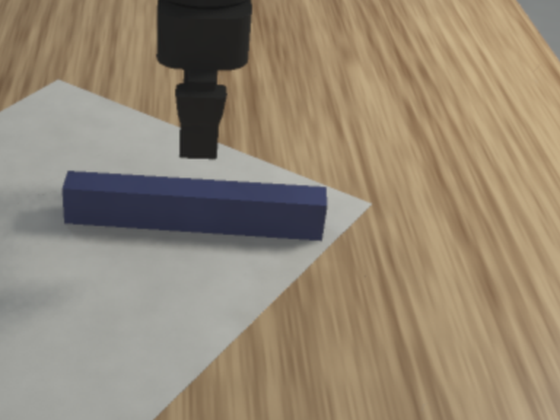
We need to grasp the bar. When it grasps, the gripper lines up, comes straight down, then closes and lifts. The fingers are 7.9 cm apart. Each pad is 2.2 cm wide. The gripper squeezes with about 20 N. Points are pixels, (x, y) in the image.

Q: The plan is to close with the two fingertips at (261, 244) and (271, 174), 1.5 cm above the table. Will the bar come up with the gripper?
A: Yes.
